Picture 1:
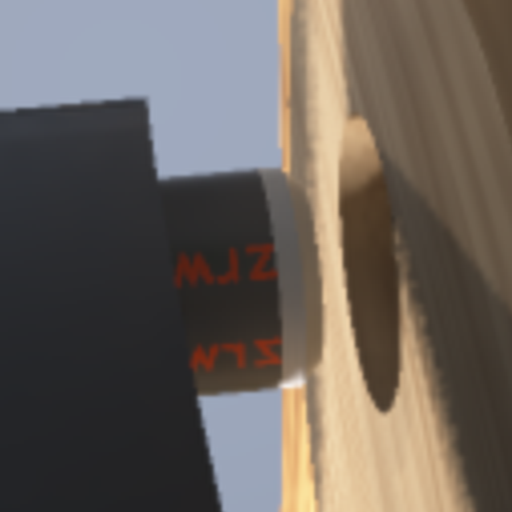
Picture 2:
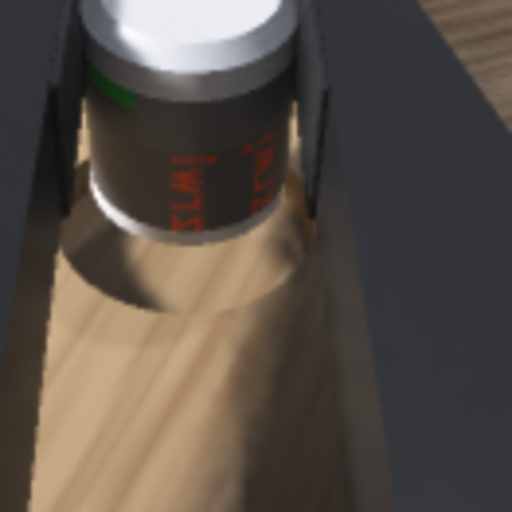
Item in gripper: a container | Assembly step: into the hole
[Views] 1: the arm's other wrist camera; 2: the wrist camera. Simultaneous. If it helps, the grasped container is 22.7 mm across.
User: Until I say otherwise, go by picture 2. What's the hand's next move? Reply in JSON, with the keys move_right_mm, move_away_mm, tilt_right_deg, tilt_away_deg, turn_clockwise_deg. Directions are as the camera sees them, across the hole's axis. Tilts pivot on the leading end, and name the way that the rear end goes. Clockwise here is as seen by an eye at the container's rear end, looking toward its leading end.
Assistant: {"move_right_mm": -0.6, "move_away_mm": 1.6, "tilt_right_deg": 0, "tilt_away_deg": 0, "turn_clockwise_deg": 0}
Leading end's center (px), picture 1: (308, 274)
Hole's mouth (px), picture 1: (367, 263)
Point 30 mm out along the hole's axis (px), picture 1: (78, 291)
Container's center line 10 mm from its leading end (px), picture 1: (211, 284)
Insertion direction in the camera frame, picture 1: [1.00, -0.09, -0.02]
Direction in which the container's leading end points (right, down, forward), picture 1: [1.00, -0.09, -0.02]
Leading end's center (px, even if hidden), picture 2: (188, 186)
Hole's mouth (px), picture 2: (183, 213)
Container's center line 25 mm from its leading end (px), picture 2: (190, 16)
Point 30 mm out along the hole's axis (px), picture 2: (184, 18)
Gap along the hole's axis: 0.64 cm
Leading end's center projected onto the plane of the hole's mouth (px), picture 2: (188, 222)
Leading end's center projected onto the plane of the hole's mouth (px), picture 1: (370, 267)
